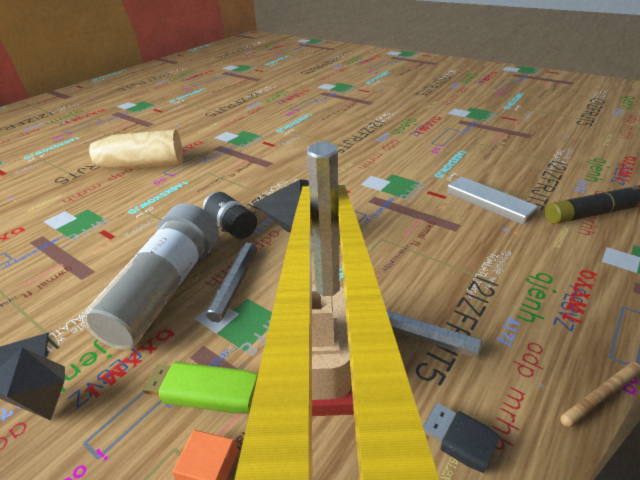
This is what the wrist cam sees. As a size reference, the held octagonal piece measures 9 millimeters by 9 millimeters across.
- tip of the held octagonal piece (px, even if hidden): [327, 288]
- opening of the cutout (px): [315, 300]
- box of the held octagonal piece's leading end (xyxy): [317, 281, 338, 296]
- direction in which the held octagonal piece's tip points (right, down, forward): [0.04, 0.77, 0.64]
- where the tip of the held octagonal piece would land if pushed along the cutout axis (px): [328, 300]
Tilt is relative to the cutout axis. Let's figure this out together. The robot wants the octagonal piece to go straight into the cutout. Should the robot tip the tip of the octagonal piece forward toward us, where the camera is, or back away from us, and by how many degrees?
Forward toward us, 2 degrees.
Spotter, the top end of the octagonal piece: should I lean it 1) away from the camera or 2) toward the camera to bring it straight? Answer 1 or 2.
1
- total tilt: 2°
